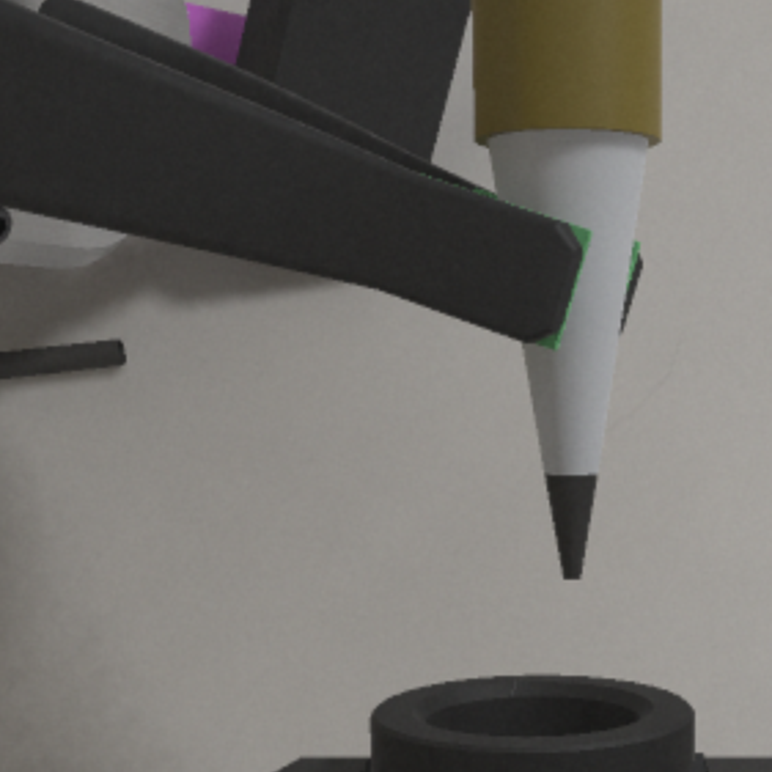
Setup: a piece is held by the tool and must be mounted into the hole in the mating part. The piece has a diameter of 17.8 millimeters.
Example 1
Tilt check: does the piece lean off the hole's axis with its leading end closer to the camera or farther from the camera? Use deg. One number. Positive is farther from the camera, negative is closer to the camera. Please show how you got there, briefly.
Leading end at (572, 578)
50 mm back along its center line: (567, 55)
If it were straight, that would be at (569, 56)
The difference has a component of 1.3 px closer to the camera
At about 2.28 px/mm, that's 1.3 / 2.28 = 0.6 mm
Its back end leans asin(0.6 / 50) = 1° that way, so its leading end points farther from the camera
Answer: 1
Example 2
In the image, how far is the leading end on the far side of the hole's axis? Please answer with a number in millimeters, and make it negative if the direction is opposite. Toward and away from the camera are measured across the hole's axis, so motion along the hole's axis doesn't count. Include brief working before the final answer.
Leading end at (572, 578), hole at (533, 707)
Gap along the axis ≈ 10.4 mm
Pushed straight in, it lands at (572, 680)
Its miss has a component of 25.8 px farther from the camera
Scale that way ≈ 2.26 px/mm
Offset = 25.8 / 2.26 = 11.4 mm
Answer: 11.4
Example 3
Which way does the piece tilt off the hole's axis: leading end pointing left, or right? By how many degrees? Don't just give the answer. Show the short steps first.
Leading end at (572, 578)
50 mm back along its center line: (567, 55)
If it were straight, that would be at (569, 56)
The difference has a component of 2.6 px left
At about 10.57 px/mm, that's 2.6 / 10.57 = 0.2 mm
Its back end leans asin(0.2 / 50) = 0° that way
Answer: 0 deg
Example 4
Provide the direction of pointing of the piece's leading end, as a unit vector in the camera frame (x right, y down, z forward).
[0.00, 0.99, 0.15]
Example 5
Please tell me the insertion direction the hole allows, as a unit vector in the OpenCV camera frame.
[0.00, 0.99, 0.14]
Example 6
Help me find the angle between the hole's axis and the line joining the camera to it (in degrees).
77
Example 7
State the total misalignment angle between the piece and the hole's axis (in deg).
1
